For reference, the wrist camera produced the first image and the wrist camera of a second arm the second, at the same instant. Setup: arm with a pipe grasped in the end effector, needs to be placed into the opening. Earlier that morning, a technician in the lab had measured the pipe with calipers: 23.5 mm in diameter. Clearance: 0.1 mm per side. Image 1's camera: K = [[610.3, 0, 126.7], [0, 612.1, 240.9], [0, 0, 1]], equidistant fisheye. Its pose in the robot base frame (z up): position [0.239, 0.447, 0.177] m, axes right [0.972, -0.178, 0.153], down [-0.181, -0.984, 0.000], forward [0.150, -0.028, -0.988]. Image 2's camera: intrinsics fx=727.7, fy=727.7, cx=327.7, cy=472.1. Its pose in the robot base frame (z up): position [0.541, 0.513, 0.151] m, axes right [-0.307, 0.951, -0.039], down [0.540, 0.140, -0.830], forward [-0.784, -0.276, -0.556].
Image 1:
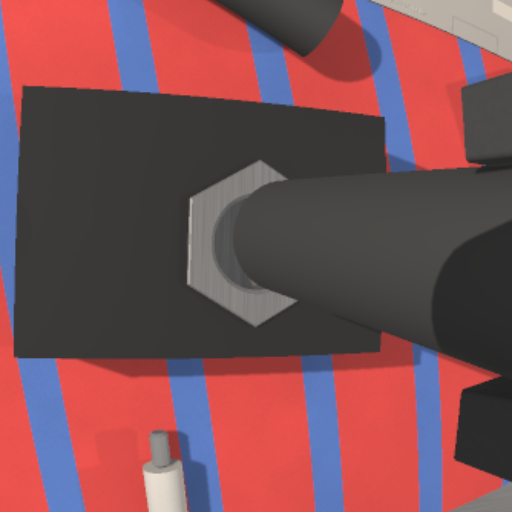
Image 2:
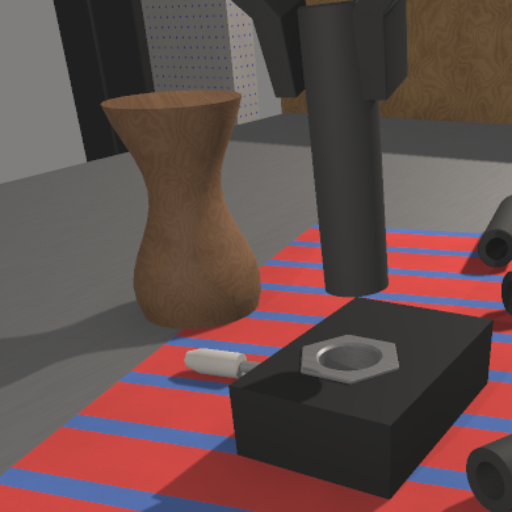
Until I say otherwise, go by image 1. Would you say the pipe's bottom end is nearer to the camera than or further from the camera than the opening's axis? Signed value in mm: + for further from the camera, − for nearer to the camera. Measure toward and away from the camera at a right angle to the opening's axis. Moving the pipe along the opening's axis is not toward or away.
-4
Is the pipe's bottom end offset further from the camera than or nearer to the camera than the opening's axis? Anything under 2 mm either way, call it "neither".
Nearer
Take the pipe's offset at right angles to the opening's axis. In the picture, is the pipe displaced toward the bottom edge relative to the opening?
No
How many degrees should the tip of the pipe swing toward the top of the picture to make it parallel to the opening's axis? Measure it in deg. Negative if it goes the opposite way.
-4
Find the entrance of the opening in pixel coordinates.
[259, 243]
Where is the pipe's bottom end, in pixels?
[285, 236]
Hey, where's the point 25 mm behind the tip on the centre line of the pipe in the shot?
[342, 244]
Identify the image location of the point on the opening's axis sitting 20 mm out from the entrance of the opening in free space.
[291, 243]
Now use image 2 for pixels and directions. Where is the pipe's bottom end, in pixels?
[356, 286]
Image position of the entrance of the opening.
[349, 355]
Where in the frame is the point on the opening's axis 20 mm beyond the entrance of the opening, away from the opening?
[347, 306]
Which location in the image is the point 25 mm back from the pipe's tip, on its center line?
[351, 216]
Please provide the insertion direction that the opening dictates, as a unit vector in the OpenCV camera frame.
[0.04, 0.83, 0.56]
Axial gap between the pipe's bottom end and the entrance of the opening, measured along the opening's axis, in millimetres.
26 mm
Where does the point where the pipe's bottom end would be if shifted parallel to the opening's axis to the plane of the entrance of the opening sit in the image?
[357, 352]
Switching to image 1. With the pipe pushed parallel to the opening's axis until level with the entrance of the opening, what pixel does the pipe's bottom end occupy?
[243, 237]
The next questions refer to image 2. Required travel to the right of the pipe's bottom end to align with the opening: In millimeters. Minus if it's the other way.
-3
